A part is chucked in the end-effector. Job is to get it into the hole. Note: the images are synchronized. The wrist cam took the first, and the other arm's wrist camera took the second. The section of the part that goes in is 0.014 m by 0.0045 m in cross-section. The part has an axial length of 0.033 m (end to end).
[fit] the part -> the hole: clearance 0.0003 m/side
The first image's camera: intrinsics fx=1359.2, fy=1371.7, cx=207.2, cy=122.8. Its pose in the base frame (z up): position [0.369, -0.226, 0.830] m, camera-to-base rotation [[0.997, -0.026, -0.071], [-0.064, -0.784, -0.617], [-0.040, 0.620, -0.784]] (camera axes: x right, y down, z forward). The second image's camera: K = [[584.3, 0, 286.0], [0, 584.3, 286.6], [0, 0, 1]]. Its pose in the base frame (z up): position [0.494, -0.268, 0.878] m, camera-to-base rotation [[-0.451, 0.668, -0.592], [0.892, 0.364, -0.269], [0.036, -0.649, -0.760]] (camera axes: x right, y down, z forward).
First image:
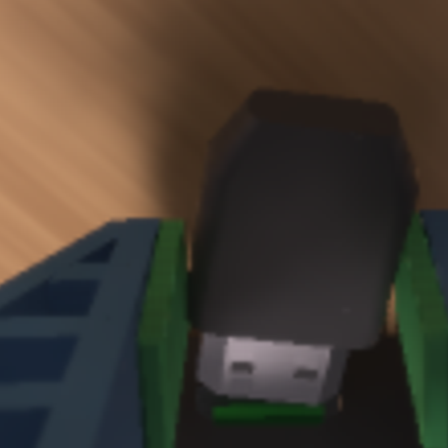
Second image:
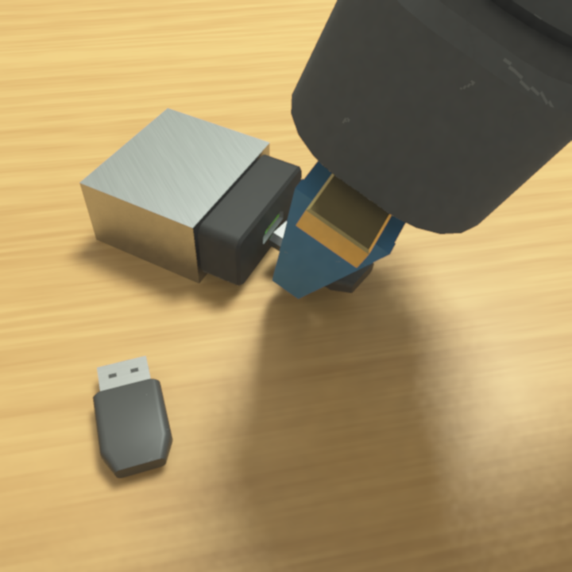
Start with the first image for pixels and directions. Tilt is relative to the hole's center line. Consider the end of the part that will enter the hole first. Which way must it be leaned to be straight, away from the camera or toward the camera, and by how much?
Away from the camera, 3°
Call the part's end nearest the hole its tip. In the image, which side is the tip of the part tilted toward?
Left
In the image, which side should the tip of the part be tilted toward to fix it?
Right
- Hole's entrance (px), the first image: x=268, y=405
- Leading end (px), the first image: x=267, y=384
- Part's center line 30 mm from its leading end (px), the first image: x=318, y=139
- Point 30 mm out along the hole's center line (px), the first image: x=256, y=175
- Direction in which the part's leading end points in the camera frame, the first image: [-0.12, 0.81, 0.58]
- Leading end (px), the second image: x=281, y=228
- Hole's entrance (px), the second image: x=273, y=225
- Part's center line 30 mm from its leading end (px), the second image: x=355, y=273
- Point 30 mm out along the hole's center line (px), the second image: x=354, y=256
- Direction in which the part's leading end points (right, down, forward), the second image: [-0.79, -0.51, 0.33]
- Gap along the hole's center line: 0.31 cm
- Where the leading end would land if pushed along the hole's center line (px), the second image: x=273, y=225
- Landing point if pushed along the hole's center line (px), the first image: x=268, y=405
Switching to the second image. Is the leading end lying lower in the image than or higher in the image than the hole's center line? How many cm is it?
0.00 cm
